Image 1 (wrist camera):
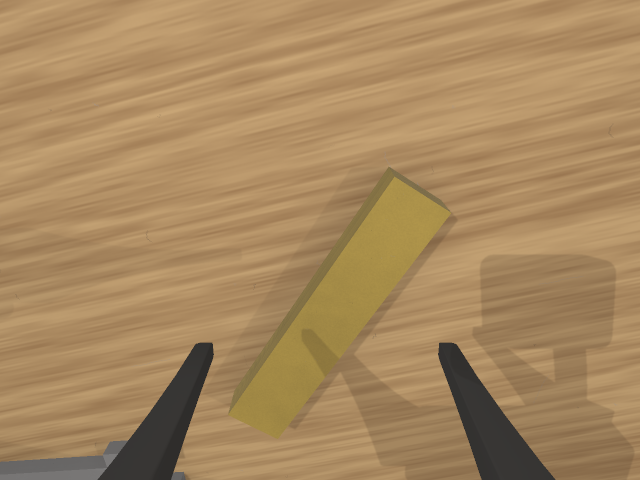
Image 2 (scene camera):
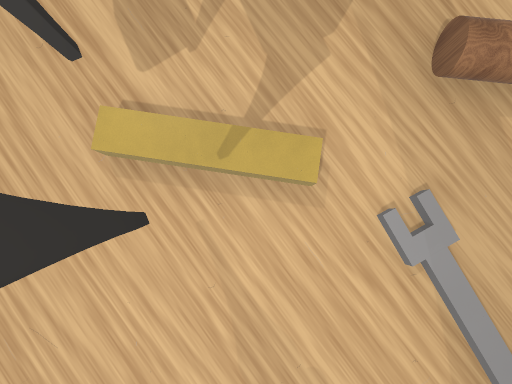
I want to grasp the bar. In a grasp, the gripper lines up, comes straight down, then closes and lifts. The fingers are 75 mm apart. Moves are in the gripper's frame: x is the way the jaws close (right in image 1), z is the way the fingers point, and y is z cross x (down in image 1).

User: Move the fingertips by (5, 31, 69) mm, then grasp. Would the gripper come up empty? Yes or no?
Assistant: Yes
